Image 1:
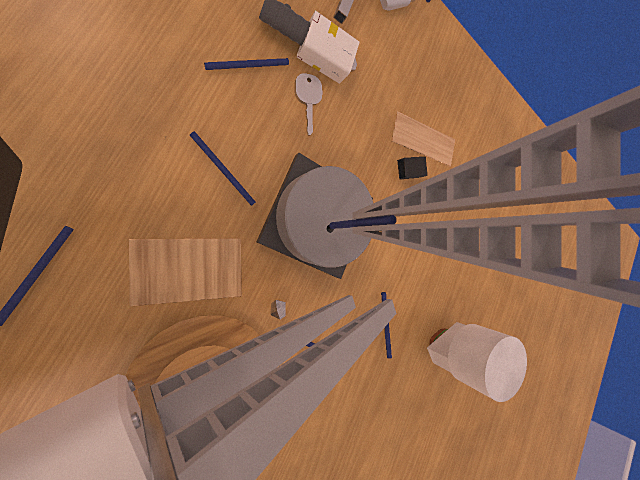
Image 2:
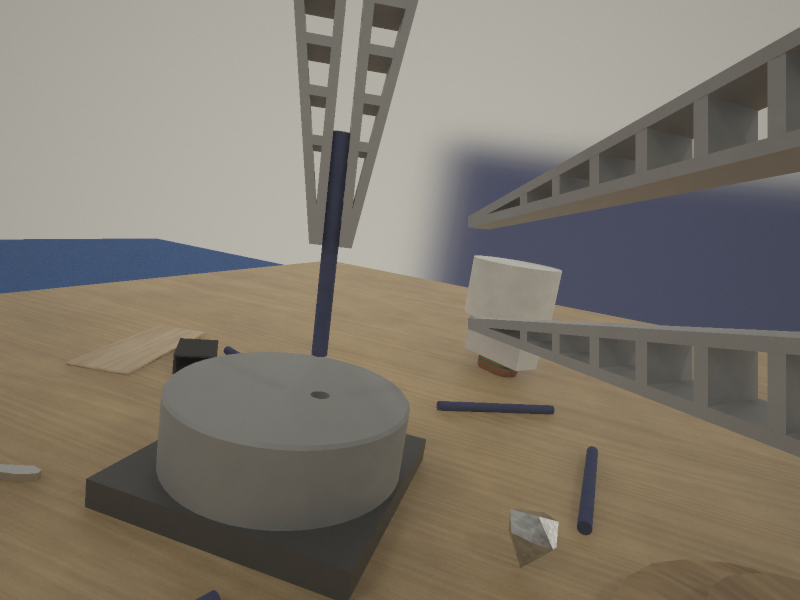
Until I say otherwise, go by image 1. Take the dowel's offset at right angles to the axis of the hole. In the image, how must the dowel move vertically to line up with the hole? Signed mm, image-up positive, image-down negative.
-2.4 mm

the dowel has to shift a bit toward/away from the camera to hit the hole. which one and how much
away, 6.1 mm
